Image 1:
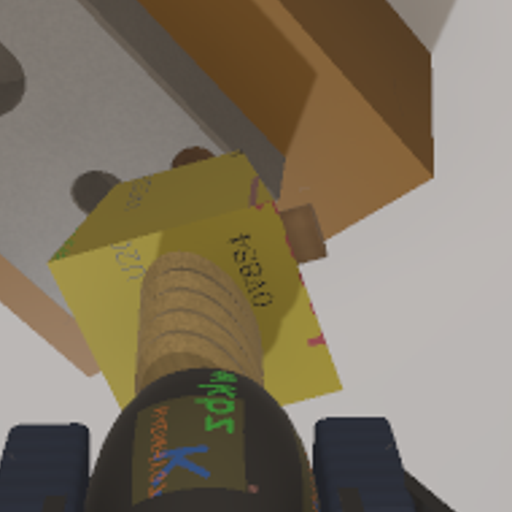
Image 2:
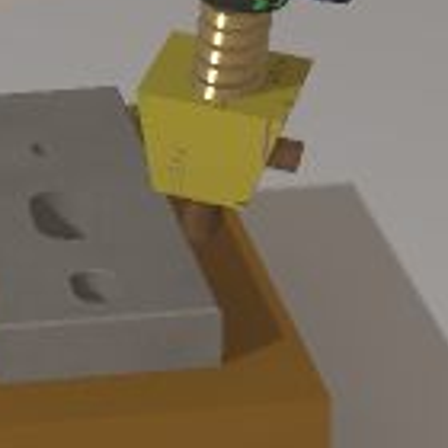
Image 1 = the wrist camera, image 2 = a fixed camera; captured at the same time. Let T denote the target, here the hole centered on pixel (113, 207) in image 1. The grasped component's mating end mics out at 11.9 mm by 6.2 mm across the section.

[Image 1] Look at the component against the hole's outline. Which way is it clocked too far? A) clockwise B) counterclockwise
A

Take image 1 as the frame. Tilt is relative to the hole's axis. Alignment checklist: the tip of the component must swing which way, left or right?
right

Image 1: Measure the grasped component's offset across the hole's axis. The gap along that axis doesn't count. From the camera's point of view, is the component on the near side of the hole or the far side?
The near side.

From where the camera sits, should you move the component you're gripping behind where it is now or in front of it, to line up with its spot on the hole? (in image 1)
Behind

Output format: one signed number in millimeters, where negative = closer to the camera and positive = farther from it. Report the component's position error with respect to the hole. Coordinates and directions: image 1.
-16

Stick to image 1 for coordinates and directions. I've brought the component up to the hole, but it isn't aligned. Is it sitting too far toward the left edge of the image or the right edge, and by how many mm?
The right edge, 11 mm

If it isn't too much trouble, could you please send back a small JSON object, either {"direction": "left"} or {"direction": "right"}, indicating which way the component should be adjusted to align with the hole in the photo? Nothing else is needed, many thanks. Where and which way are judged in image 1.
{"direction": "left"}

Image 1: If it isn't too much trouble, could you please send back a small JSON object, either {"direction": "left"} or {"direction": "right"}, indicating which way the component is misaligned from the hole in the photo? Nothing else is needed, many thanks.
{"direction": "right"}

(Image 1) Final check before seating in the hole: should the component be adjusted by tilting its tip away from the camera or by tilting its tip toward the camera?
It should be adjusted by tilting its tip 4° toward the camera.

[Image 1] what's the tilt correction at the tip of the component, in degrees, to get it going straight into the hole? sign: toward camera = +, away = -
+4°
